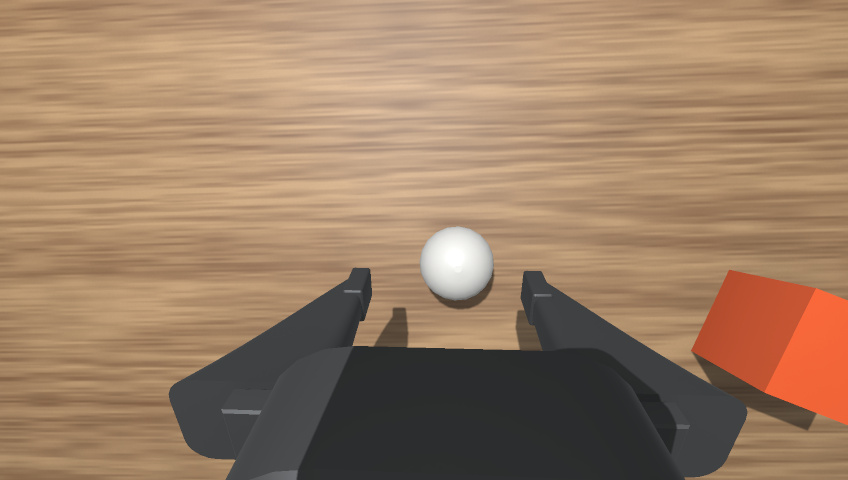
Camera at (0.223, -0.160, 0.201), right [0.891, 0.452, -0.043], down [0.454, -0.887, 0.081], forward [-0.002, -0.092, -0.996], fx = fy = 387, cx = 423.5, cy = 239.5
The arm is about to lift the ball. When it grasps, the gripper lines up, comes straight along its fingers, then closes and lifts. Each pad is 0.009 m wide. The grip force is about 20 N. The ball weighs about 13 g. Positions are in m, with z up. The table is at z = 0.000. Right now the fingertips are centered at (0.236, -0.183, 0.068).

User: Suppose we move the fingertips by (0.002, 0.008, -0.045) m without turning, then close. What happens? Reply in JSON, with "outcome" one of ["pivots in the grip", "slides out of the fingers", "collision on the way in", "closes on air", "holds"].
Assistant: {"outcome": "holds"}

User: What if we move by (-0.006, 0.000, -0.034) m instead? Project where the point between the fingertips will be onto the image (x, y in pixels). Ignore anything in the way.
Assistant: (431, 261)
